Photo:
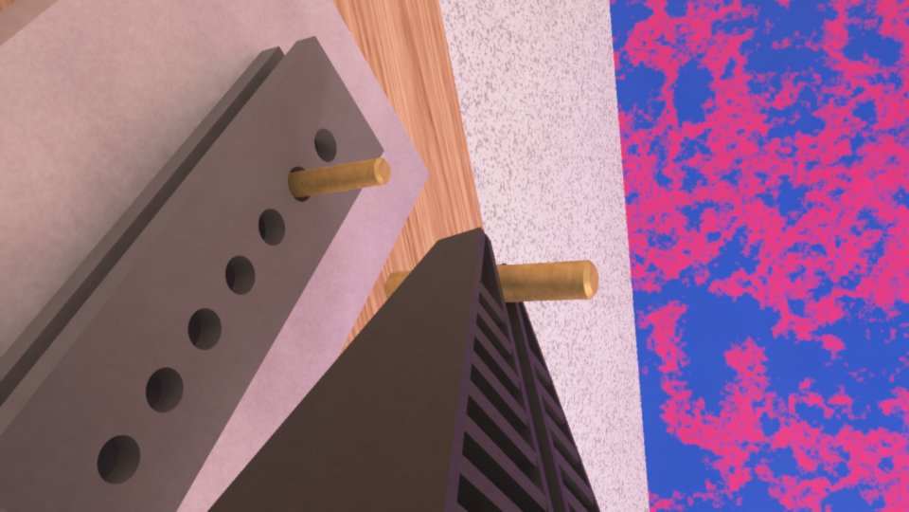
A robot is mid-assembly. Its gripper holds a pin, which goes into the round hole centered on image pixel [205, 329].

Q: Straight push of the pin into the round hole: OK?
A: Not yet. Tilt the pin's back end 2° closer to the camera, pivoting on its tip. Shift the pin 5 mm down in the image and 2 mm closer to the camera. Then guide it straight in.
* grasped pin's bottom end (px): x=392, y=288
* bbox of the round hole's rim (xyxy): [187, 308, 221, 350]
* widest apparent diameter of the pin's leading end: 26 px
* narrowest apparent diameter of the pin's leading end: 14 px
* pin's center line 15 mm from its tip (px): x=487, y=284
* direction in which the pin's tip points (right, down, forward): [-0.89, 0.06, 0.45]
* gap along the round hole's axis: 36 mm
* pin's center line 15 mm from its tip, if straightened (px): x=485, y=283
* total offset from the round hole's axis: 5 mm
